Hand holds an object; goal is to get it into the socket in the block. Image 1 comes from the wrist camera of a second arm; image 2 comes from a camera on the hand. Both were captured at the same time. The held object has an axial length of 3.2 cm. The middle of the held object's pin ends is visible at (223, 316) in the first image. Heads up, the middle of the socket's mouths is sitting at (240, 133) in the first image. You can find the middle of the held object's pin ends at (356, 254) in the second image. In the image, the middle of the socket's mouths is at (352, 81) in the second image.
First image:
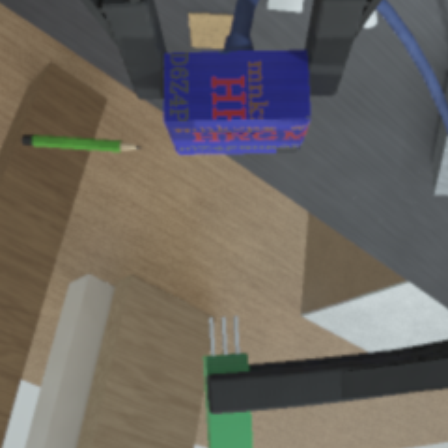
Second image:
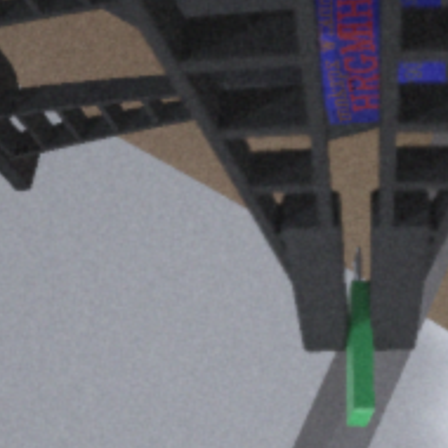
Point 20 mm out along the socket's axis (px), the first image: (242, 227)
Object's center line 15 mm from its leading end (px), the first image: (227, 389)
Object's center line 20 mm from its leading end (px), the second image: (359, 352)
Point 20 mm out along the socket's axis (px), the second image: (353, 161)
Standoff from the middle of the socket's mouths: 38.2 mm
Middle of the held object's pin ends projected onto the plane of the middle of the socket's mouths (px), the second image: (355, 93)
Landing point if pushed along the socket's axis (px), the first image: (221, 133)
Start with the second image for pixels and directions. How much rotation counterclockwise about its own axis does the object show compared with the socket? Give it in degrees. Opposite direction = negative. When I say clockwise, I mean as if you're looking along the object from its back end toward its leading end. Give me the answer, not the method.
-14.1
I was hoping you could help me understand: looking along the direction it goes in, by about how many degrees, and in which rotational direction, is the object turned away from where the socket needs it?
14.1° clockwise
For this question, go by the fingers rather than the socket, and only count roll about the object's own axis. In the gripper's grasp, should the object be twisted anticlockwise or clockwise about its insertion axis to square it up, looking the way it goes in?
Anticlockwise
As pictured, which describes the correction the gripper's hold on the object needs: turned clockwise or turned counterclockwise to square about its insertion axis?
It needs to be turned counterclockwise.
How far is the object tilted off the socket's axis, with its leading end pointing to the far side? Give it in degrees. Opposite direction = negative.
+3.3
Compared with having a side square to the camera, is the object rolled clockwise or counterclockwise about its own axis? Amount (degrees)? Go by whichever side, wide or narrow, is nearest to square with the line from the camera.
Unclear from this view: probably between 22.0° clockwise and 9.0° counterclockwise. I'd look again from closer, or from another side.
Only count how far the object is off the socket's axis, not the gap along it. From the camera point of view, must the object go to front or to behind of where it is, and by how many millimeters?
To front, 4.0 mm
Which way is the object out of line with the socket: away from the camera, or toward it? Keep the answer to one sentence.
It is out of line away from the camera.
